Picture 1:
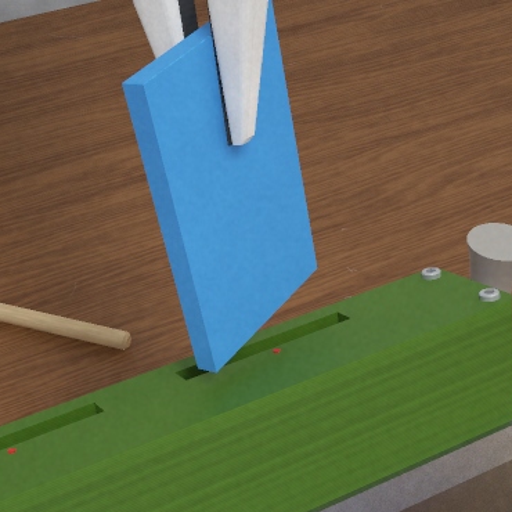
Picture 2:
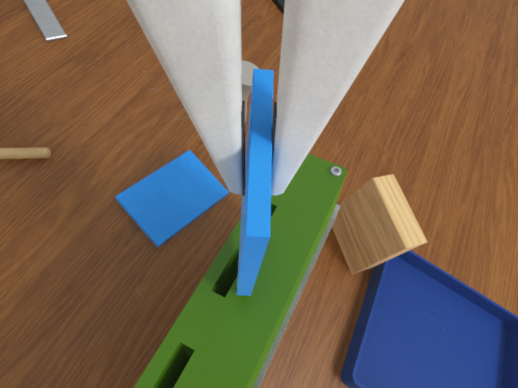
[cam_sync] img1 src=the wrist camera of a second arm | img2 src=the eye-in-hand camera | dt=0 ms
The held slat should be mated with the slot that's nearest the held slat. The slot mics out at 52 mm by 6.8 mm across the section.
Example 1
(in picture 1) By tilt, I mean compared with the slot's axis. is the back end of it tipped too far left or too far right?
left
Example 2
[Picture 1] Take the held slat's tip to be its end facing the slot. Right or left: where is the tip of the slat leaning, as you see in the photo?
right
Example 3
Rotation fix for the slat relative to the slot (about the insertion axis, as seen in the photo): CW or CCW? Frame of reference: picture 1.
CW
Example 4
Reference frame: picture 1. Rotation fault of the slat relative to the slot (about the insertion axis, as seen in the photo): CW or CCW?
CCW
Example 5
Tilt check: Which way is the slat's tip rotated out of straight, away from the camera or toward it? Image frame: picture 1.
The tip is rotated 10° away from the camera.
